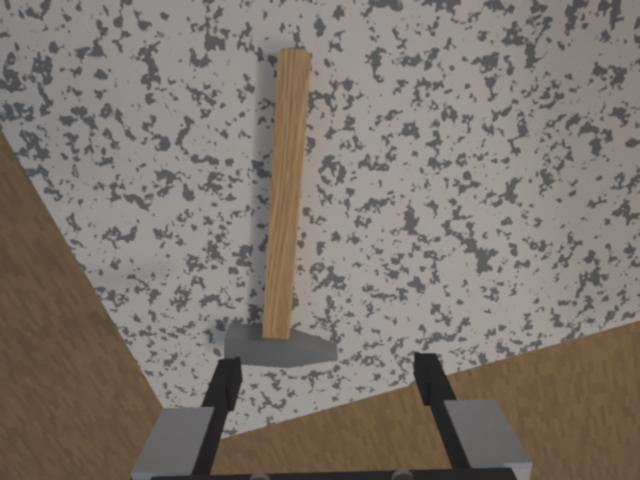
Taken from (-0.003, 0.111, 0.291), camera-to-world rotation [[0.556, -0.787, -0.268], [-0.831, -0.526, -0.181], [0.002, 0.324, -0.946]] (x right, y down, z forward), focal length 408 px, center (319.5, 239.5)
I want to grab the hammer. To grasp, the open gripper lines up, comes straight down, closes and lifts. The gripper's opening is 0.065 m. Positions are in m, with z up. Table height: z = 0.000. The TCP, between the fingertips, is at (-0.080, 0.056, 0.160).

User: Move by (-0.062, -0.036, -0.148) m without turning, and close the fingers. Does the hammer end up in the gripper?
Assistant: No

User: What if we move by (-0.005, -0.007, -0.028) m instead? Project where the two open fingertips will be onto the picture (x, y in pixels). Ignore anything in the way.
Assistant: (260, 343) and (405, 339)

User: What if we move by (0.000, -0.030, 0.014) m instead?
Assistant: (306, 430) and (488, 426)
